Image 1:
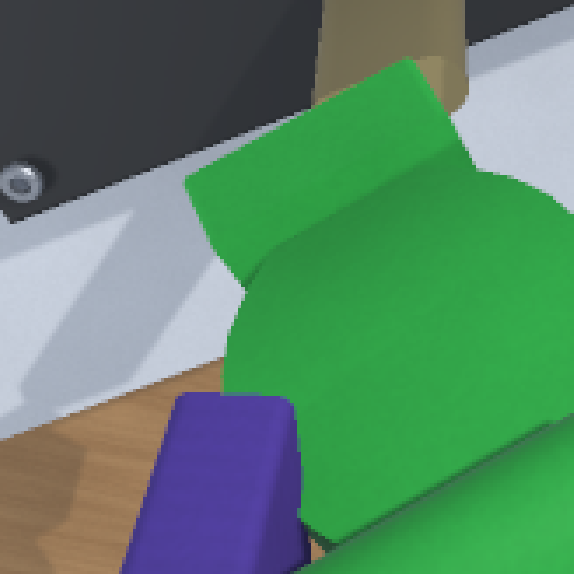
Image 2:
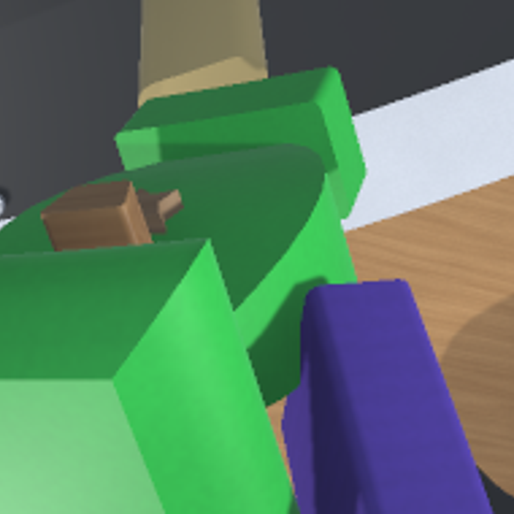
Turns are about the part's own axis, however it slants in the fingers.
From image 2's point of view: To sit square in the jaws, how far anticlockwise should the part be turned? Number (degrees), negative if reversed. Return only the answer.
-21

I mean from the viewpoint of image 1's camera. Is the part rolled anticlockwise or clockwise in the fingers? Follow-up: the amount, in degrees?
21° anticlockwise

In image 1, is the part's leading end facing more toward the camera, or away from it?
away
